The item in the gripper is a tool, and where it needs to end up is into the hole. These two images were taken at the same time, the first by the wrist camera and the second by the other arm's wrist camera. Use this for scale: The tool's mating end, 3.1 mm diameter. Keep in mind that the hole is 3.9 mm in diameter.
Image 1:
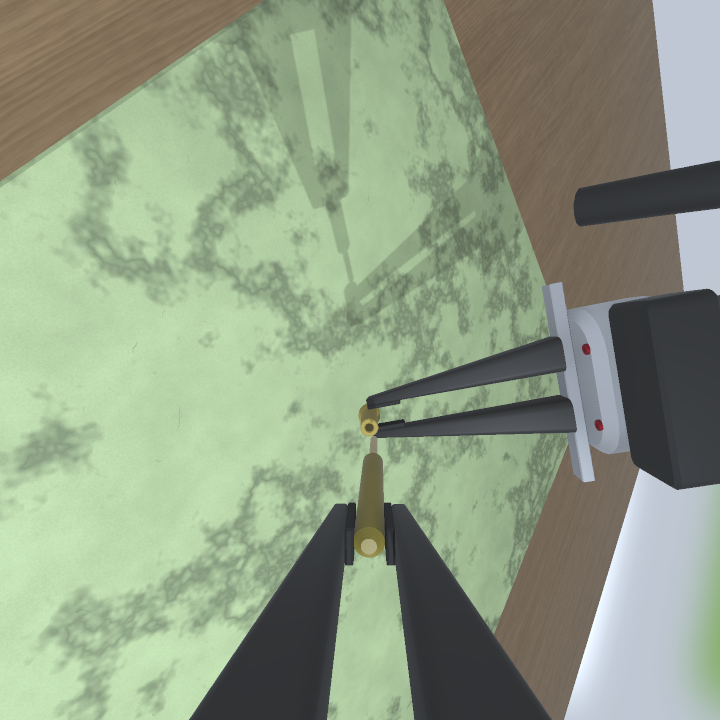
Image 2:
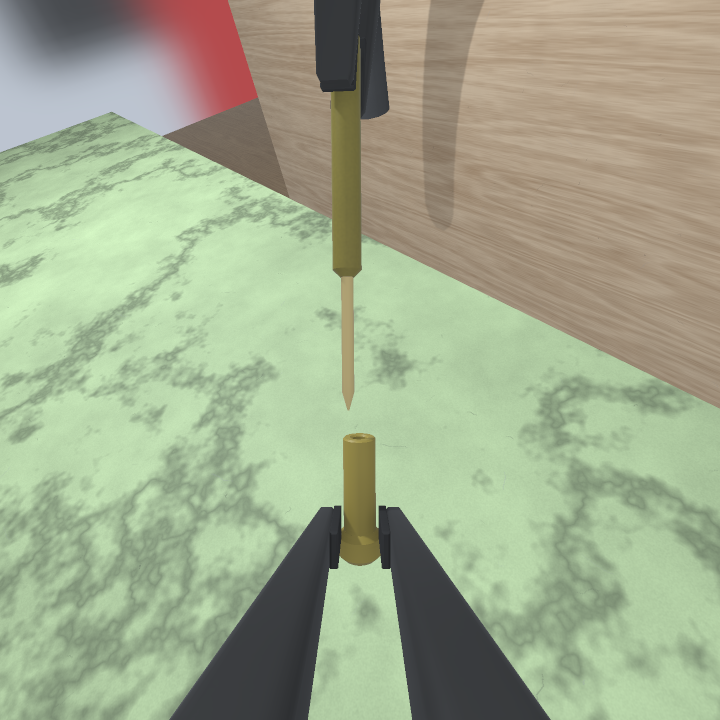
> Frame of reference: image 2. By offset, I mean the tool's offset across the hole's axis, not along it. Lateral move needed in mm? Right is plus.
2.7 mm
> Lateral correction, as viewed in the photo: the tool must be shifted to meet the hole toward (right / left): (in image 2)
Right
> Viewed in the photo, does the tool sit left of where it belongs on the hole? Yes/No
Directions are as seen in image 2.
Yes
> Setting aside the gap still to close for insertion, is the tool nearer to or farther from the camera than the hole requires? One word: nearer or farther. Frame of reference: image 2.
nearer
